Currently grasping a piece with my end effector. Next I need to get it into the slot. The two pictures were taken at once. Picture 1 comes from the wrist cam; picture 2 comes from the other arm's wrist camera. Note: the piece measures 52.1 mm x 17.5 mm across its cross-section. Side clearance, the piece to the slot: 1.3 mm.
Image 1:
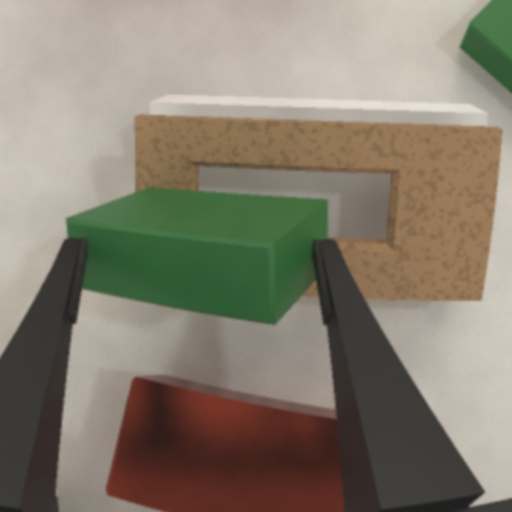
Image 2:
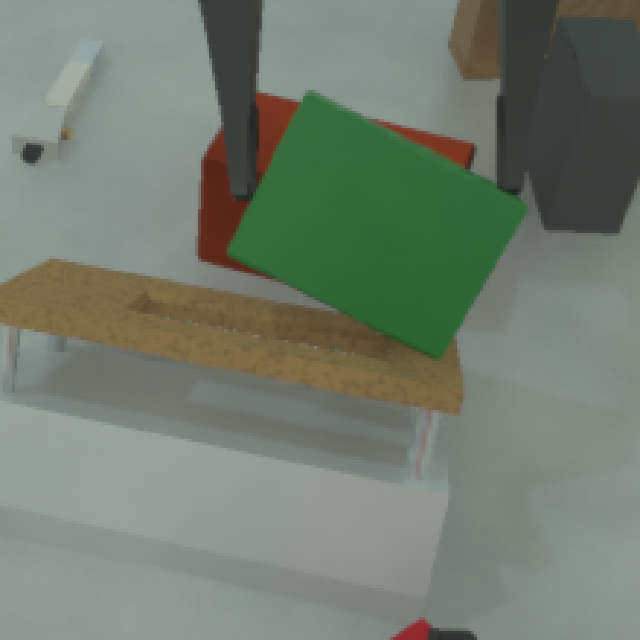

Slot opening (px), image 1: [292, 207]
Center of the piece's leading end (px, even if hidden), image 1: [235, 224]
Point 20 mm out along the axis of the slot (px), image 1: [288, 230]
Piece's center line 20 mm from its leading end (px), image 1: [199, 246]
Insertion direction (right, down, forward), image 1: [0.19, -0.12, 0.97]
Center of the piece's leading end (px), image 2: [332, 299]
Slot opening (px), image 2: [260, 323]
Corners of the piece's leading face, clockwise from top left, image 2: [234, 242], [430, 340], [435, 359], [228, 255]
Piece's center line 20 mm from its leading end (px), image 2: [375, 220]
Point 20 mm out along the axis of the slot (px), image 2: [275, 235]
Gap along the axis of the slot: 0.77 cm
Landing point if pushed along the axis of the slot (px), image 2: [326, 332]
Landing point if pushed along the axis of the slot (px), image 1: [238, 215]

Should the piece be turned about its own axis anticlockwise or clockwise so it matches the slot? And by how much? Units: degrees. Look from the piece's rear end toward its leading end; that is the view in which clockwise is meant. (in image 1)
3.7° clockwise

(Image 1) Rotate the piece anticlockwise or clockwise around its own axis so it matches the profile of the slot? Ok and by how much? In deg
3.7° clockwise

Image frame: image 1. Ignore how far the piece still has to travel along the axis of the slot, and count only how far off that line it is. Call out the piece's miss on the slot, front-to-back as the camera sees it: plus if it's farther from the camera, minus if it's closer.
+7.0 mm

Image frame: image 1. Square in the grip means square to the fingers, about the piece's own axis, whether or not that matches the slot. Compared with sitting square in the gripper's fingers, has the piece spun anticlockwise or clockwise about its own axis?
Anticlockwise

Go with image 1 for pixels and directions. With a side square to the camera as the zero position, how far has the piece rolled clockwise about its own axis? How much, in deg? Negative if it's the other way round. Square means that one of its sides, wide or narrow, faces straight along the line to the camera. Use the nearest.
+33.6

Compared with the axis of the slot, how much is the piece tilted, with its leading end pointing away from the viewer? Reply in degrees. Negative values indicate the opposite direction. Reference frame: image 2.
+1.6

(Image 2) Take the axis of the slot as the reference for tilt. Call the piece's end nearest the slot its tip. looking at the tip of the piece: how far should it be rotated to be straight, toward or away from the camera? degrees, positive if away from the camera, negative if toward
-1.6°
